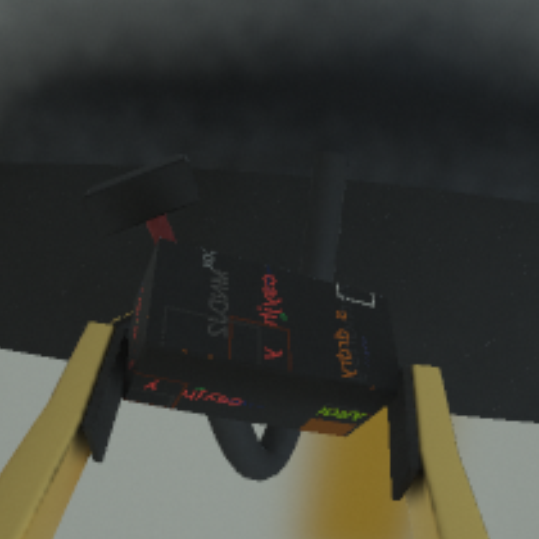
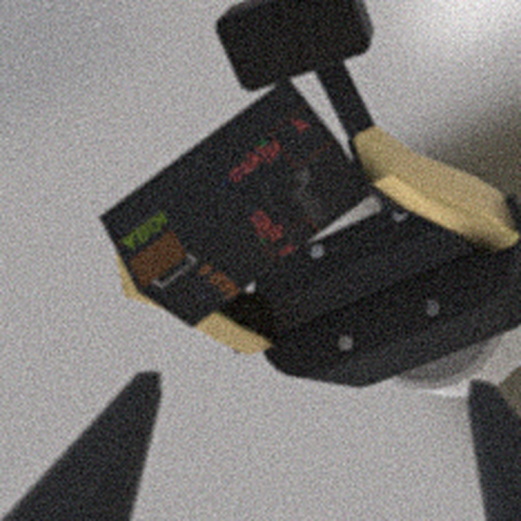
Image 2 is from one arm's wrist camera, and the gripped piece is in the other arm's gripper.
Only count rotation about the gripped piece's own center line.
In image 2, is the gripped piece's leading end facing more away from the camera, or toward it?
Toward
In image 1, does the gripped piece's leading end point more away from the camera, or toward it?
Away
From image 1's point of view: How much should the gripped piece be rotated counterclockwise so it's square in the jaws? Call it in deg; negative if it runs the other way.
+18
